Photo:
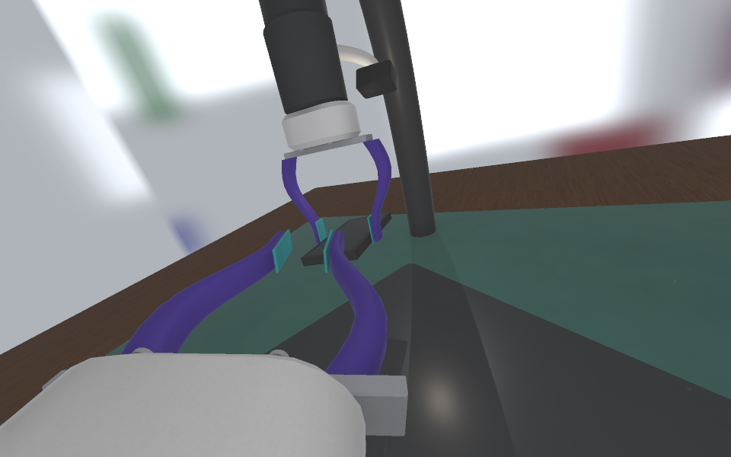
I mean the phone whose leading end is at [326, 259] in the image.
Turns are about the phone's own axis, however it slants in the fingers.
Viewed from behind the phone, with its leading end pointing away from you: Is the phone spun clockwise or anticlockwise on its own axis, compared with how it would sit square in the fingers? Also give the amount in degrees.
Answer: clockwise, 5 degrees
